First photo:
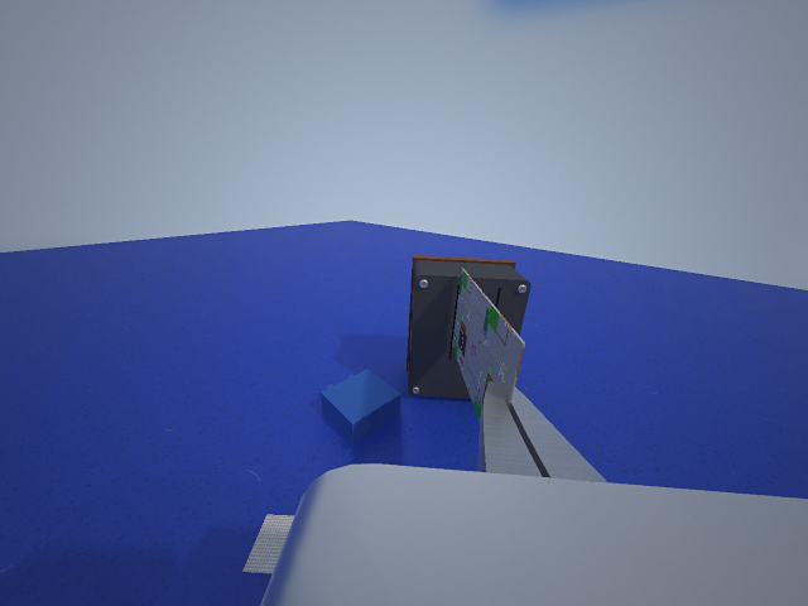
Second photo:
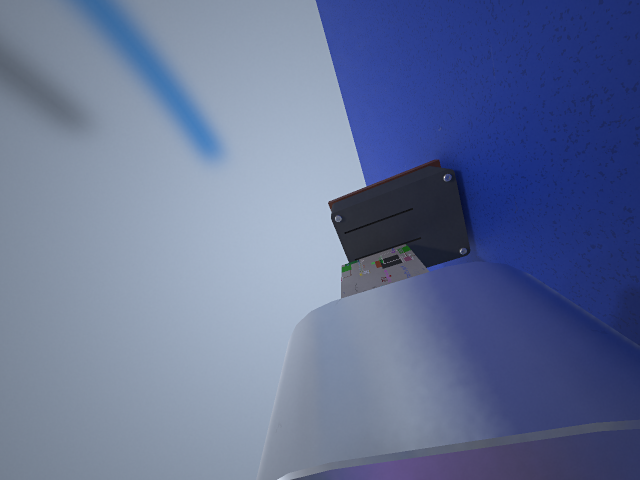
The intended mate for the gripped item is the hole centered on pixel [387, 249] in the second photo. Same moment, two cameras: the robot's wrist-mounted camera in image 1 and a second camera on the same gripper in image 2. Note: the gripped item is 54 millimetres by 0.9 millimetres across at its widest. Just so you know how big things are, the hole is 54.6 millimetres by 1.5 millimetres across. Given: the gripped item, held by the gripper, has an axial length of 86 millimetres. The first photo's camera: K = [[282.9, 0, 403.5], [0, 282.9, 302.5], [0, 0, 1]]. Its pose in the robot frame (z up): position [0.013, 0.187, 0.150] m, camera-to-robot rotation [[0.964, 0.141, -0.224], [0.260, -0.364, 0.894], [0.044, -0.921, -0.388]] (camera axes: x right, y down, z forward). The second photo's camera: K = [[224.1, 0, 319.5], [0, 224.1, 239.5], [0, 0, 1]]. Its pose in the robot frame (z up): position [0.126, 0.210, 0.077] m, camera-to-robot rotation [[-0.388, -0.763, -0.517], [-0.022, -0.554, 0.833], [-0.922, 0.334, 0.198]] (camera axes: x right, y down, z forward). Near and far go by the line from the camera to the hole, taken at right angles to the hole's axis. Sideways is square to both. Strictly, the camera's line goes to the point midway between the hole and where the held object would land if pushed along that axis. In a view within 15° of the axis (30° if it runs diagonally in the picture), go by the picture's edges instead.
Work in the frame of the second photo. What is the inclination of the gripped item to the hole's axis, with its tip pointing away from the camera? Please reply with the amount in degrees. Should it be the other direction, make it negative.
4
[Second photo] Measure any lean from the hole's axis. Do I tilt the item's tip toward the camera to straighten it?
Yes.
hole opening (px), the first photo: (454, 324)
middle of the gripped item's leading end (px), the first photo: (457, 309)
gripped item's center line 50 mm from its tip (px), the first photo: (479, 353)
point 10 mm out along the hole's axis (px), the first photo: (456, 332)
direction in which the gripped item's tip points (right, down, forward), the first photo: [-0.04, -0.39, 0.92]
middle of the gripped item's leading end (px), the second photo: (372, 255)
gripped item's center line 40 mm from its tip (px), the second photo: (380, 278)
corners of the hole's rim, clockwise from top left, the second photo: (355, 258), (419, 237), (420, 239), (356, 260)
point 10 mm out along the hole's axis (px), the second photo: (389, 254)
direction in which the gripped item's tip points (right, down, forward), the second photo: [0.09, -0.30, 0.95]
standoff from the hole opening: 2.8 mm
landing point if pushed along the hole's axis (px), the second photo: (372, 253)
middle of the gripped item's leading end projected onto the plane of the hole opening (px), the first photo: (456, 307)
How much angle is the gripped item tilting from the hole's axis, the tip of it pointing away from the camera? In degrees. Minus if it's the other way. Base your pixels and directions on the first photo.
-1
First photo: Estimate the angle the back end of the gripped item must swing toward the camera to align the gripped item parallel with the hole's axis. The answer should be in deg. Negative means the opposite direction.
1
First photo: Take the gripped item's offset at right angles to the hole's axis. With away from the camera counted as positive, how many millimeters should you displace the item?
11.2 mm
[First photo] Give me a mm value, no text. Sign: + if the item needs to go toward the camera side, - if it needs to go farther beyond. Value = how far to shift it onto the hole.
-11.2
